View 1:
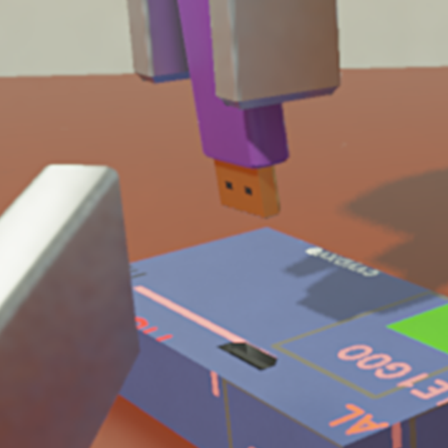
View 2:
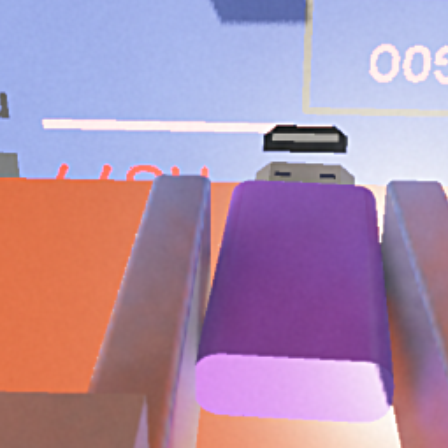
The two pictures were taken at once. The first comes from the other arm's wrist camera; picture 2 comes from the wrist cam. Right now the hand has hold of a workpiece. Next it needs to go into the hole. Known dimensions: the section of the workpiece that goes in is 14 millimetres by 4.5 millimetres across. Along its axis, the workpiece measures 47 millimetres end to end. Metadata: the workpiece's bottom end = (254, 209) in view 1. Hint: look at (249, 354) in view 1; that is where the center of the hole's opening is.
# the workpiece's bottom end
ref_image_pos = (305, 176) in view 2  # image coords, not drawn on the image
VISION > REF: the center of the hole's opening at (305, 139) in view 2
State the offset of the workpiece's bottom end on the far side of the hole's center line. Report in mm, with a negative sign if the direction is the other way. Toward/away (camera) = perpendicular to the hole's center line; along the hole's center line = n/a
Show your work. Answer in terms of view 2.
View 2: leading end at (305, 176), hole at (305, 139)
View 1: leading end at (254, 209), hole at (249, 354)
Let g be the gap along the axis, d the offset away from view 2's camera, and s the offset to the right in view 2
s ≈ -0.4 mm
In view 2 it looks 5.3 mm out along the axis: 0.35 g + 0.94 d = 5.3
In view 1 it looks 24.3 mm out along the axis: 0.92 g - 0.23 d - 0.33 s = 24.3
Solving: g = 25.3 mm, d = -3.8 mm
Final answer: -3.8
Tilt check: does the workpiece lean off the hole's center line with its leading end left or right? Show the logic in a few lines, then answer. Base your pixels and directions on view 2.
Leading end at (305, 176)
30 mm back along its center line: (298, 291)
If it were straight, that would be at (311, 281)
The difference has a component of 13.1 px left
At about 8.93 px/mm, that's 13.1 / 8.93 = 1.5 mm
Its rear end leans asin(1.5 / 30) = 3° that way, so its leading end points right
Final answer: right
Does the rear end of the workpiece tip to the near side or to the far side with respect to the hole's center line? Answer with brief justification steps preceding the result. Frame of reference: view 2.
If it were straight, the workpiece would be seen about 23° from end-on
It's seen about 25° from end-on
Its rear end leans 25 - 23 = 2° to the far side, so its leading end points to the near side
Final answer: far side
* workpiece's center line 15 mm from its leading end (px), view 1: (240, 122)
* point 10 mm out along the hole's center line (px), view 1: (244, 300)
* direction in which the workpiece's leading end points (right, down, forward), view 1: [0.08, 0.94, 0.33]
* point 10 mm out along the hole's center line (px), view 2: (306, 161)
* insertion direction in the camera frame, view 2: [0.01, -0.45, 0.89]
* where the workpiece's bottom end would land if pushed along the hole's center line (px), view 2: (302, 117)
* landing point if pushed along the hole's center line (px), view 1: (266, 346)
